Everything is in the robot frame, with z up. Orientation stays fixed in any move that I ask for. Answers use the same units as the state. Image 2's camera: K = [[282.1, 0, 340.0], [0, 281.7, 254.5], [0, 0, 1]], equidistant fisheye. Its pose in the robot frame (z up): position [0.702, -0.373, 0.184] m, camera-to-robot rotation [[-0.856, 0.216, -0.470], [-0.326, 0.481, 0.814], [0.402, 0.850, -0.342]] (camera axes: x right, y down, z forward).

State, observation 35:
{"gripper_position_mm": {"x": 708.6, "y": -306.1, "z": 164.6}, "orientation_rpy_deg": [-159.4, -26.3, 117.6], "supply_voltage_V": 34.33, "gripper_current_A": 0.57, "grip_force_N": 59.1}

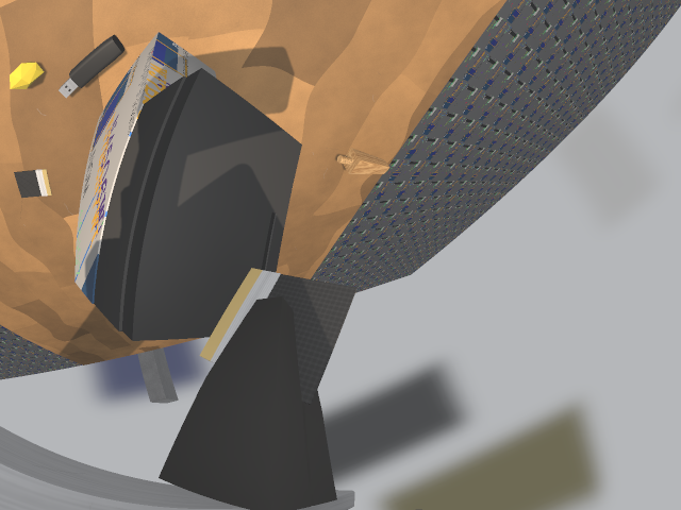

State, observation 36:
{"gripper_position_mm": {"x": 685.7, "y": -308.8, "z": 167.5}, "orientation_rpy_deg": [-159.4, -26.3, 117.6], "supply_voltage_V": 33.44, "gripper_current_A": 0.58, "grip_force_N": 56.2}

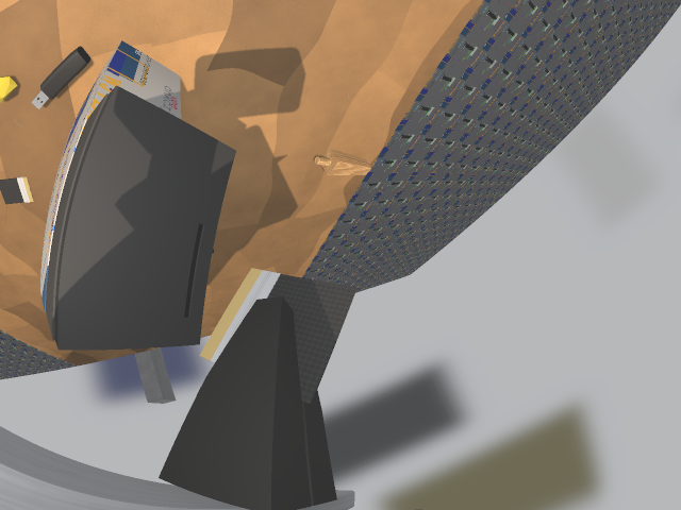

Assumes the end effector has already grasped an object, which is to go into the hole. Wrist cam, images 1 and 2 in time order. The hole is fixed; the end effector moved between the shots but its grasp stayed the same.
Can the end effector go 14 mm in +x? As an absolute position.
{"x": 699.7, "y": -308.8, "z": 167.5}

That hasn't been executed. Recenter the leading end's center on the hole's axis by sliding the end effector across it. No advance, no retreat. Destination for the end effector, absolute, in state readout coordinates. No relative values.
{"x": 682.7, "y": -312.3, "z": 161.4}
